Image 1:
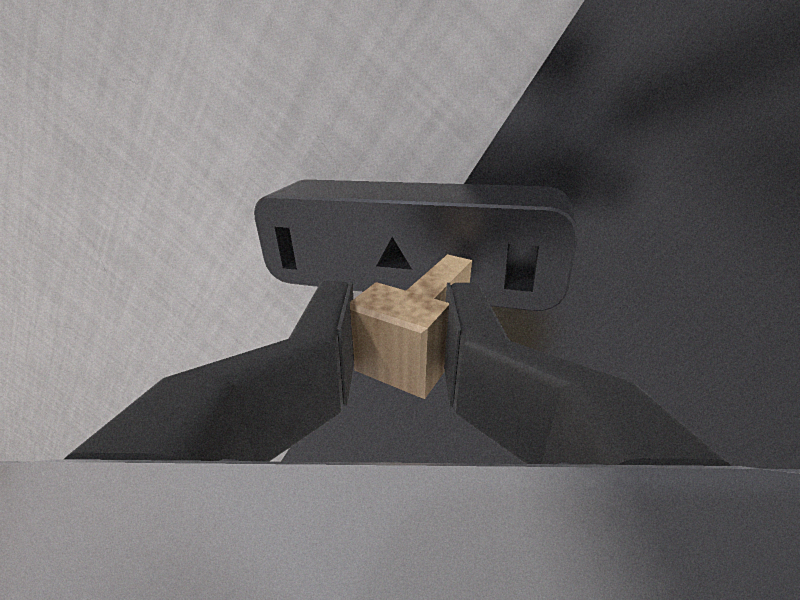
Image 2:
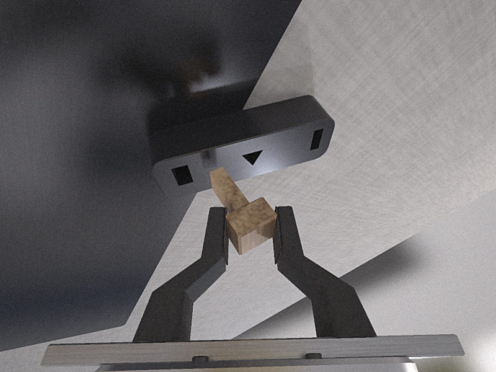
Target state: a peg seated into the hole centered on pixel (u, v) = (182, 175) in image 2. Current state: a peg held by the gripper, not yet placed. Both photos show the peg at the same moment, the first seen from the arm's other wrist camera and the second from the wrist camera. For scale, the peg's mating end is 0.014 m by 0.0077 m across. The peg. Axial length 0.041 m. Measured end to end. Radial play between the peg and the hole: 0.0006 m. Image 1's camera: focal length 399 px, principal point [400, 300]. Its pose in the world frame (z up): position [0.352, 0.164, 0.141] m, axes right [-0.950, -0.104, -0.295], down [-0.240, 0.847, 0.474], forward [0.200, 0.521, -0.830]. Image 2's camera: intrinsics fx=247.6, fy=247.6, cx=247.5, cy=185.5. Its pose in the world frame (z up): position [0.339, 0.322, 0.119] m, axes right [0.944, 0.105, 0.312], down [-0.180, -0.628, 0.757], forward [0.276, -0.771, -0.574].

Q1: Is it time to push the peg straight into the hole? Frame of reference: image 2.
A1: No. Swing the peg's tail end 13 degrees to the left, pivoting on its tip. Twist it 3 degrees anticlockwise, as seen from its tail end. Move the peg 17.6 mm to the left and 1.4 mm away from the viewer. Then slide it straight in.
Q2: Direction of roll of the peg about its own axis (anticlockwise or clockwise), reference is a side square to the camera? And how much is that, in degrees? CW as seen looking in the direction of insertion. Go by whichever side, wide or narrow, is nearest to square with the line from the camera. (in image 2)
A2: 17 degrees clockwise
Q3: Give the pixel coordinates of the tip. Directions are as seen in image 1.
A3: [457, 278]
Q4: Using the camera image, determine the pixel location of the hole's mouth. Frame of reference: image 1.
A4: [520, 268]
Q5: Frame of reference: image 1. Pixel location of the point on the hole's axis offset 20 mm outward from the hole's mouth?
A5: [517, 299]
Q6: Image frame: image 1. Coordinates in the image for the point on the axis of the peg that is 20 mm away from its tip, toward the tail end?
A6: [427, 309]
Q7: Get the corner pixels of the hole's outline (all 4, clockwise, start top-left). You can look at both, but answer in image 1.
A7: [508, 244], [539, 246], [532, 291], [503, 289]
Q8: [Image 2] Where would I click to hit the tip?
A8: [217, 178]
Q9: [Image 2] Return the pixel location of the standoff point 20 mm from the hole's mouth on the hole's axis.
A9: [189, 204]
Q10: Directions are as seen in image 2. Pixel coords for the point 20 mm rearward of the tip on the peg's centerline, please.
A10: [235, 204]
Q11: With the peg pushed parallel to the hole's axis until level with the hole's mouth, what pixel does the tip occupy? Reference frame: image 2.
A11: [213, 166]
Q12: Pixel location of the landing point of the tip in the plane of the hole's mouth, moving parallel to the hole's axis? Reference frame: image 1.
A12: [462, 266]
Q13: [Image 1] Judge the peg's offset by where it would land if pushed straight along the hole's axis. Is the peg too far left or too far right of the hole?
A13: left
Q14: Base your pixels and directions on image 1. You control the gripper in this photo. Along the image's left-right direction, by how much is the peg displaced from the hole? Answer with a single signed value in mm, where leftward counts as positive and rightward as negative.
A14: +17.3 mm
